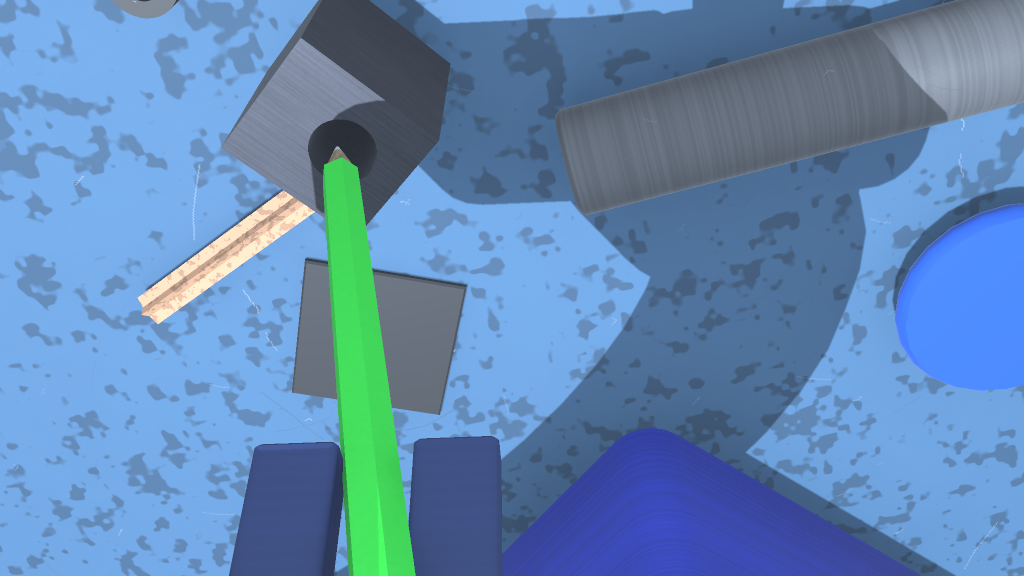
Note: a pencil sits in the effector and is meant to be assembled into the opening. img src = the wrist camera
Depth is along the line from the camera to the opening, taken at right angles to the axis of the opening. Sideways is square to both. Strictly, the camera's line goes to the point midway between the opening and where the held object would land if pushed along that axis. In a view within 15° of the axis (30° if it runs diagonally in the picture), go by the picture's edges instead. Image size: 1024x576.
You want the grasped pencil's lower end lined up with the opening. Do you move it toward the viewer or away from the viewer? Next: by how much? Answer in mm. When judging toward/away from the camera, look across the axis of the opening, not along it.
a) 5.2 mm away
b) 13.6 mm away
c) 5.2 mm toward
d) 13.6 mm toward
a

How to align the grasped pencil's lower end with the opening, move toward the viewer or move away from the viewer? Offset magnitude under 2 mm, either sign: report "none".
Away

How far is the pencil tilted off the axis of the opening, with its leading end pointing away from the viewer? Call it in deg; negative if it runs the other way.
4.9

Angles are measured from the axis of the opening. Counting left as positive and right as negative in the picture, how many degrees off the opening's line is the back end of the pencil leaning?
-9.8°

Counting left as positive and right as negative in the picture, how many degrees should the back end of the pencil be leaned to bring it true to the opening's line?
9.8°

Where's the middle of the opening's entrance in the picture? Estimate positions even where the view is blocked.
(342, 151)

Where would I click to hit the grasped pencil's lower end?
(337, 148)

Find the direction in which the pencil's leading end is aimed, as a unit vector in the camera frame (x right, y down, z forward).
[-0.19, -0.52, 0.83]

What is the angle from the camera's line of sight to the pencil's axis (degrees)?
23.2°

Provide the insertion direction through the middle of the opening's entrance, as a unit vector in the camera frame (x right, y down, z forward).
[0.00, -0.54, 0.84]

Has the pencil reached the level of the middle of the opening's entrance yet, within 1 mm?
No

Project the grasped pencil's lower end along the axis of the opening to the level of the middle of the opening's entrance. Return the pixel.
(344, 129)

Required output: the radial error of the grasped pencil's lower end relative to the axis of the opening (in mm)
5.3 mm
